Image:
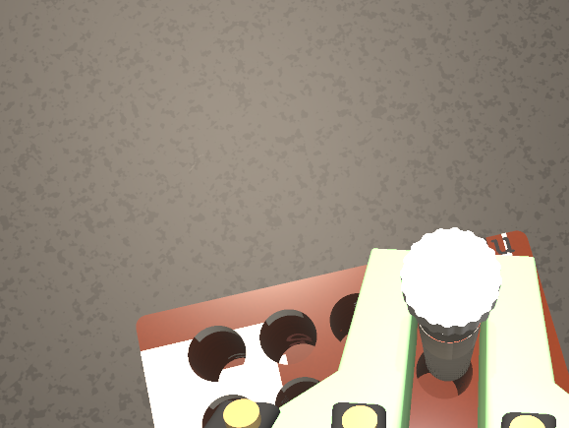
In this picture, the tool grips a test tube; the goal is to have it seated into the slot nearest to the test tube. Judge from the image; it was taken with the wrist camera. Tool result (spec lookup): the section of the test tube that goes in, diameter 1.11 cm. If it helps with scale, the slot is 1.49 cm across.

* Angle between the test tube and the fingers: 56.0°
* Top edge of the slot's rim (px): (444, 343)
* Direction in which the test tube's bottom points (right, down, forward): [0.02, 0.14, 0.99]
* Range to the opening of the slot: 20.5 cm
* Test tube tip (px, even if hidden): (447, 359)
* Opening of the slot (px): (444, 370)
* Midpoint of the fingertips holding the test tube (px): (450, 298)

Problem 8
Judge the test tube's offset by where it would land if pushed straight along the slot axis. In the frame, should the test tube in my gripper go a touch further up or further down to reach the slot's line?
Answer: down

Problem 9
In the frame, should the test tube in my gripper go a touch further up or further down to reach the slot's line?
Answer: down

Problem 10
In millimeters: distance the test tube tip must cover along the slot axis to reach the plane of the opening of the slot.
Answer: Unclear when looking along the axis: probably 0 to 21 mm. A look from the side would settle it.
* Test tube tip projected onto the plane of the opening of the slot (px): (444, 367)

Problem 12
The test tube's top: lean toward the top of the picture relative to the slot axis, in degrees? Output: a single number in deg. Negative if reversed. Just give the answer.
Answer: -4.9
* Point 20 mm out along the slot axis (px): (451, 354)
